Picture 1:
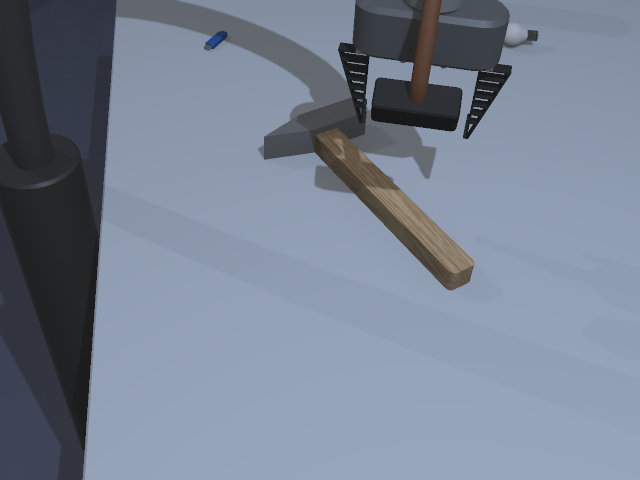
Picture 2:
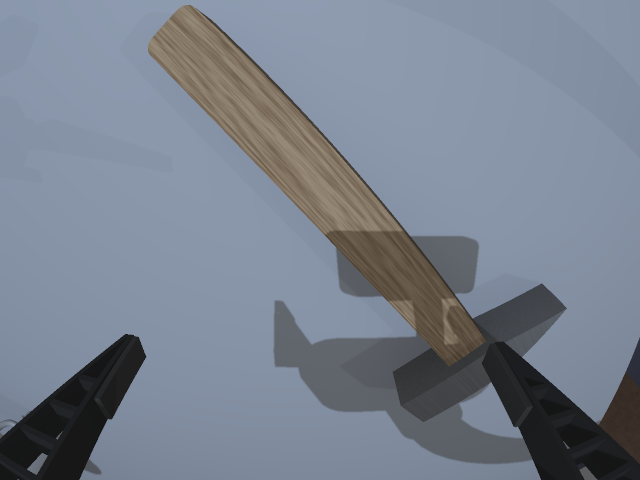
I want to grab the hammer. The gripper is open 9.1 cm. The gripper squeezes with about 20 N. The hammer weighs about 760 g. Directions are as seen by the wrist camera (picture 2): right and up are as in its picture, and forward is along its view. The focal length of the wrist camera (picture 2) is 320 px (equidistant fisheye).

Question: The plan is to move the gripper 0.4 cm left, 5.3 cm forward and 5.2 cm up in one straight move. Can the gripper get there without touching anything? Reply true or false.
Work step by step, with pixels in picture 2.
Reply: Path of the gripper's tip: (314, 361) to (306, 183)
Height above the table: 9.5 cm to 2.6 cm
Nothing is in the way.
Answer: true
